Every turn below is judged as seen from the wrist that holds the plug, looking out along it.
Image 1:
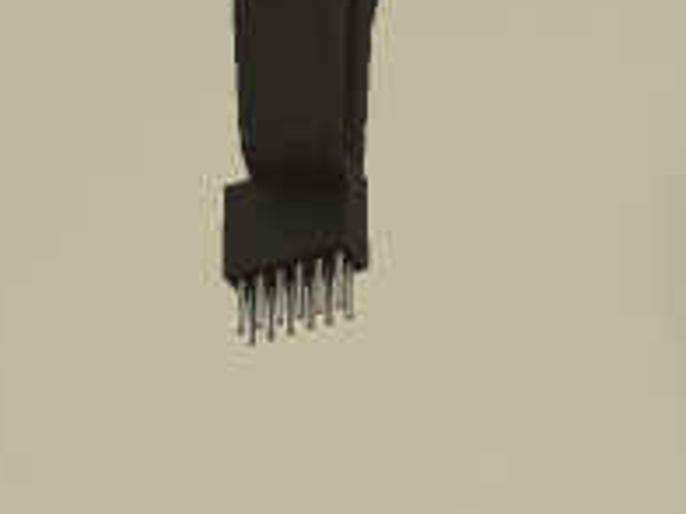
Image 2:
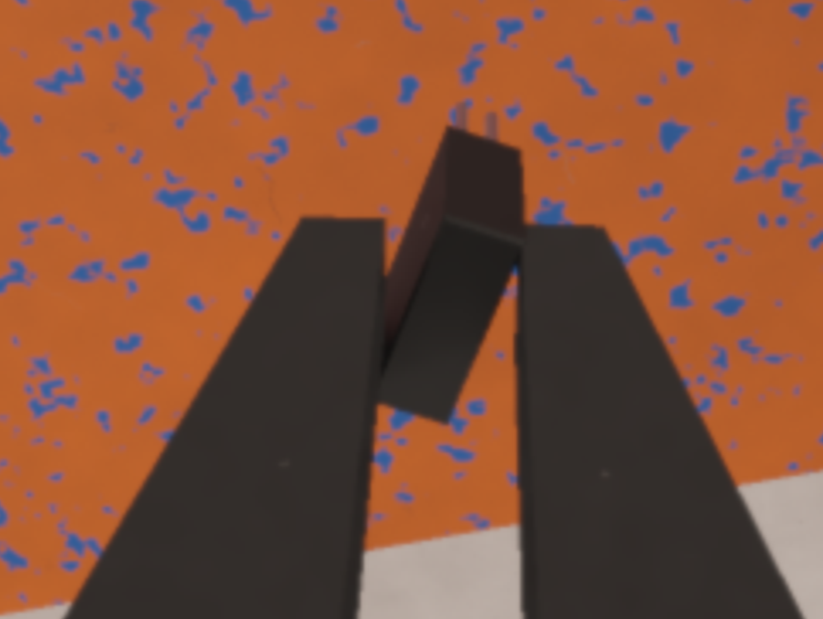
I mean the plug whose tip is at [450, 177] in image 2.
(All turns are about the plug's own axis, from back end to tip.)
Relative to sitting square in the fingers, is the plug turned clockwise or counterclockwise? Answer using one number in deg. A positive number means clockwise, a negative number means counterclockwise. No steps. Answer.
18

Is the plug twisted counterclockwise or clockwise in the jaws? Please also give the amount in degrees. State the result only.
18 degrees clockwise
